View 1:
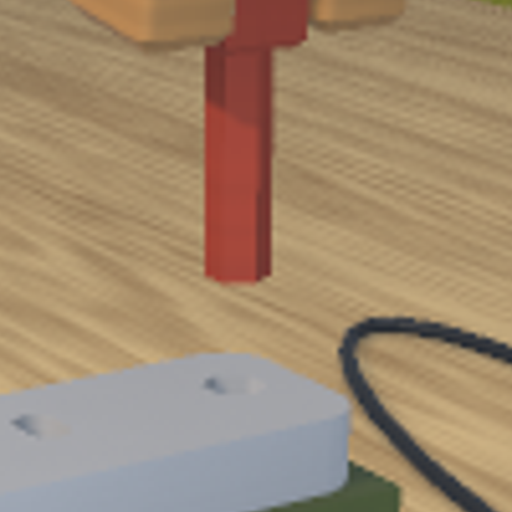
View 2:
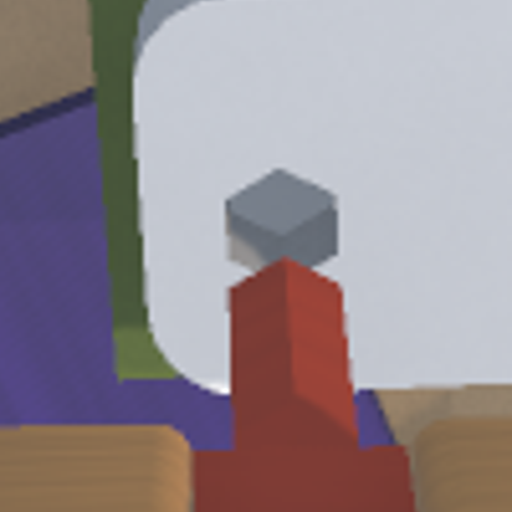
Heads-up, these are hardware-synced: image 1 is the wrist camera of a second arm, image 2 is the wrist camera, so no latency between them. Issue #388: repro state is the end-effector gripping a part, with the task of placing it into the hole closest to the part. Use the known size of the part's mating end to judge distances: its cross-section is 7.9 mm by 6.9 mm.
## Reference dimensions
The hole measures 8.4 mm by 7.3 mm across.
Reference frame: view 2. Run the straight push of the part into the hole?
Yes. It's lined up and straight, so guide it straight in.
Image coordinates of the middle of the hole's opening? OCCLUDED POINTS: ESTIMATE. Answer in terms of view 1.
(234, 384)
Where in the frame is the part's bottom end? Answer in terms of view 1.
(237, 275)
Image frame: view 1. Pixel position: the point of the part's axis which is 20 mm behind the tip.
(239, 104)
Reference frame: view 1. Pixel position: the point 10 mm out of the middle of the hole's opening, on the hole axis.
(236, 305)
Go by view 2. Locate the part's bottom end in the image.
(285, 315)
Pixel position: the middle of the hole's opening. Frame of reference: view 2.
(281, 227)
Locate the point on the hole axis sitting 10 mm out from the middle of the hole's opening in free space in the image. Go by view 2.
(285, 289)
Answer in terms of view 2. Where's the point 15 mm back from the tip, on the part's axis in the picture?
(293, 429)
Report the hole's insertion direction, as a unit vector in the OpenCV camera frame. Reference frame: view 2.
[0.01, -0.42, 0.91]
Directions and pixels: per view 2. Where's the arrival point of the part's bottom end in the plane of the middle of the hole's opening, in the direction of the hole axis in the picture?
(280, 229)
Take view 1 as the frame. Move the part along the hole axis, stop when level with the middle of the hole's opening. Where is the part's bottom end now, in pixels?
(234, 384)
